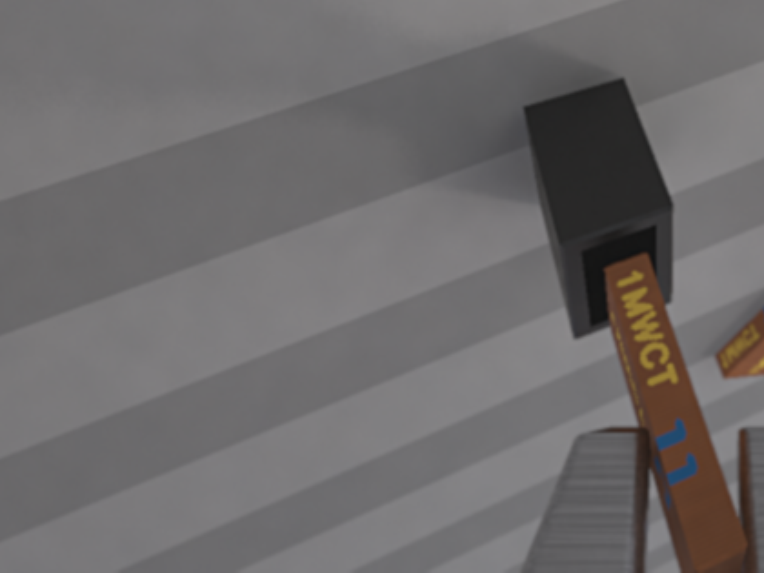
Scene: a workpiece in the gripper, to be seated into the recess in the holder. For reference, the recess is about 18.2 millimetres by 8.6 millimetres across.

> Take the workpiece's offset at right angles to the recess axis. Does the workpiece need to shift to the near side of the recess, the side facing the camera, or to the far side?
far
